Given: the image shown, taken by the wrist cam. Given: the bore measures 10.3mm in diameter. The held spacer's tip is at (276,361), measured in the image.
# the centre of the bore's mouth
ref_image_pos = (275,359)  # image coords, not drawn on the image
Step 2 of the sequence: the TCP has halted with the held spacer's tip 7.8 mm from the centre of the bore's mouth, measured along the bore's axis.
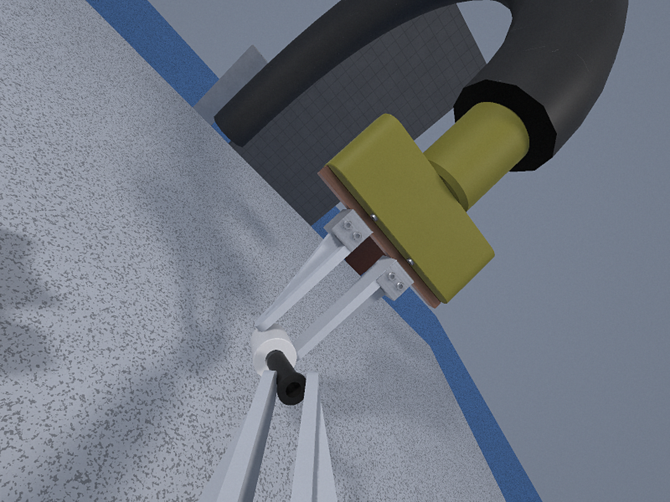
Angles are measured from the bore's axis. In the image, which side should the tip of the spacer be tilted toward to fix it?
Right

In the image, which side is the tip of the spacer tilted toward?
Left

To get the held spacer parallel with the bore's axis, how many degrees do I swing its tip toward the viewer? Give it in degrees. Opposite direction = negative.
-2

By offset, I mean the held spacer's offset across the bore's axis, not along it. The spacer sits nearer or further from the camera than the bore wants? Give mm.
Nearer, 2 mm.
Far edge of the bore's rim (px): (278,368)
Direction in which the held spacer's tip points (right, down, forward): [-0.38, -0.07, 0.92]
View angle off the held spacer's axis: 26°
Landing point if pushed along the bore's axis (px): (275,356)
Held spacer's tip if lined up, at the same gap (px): (277,365)
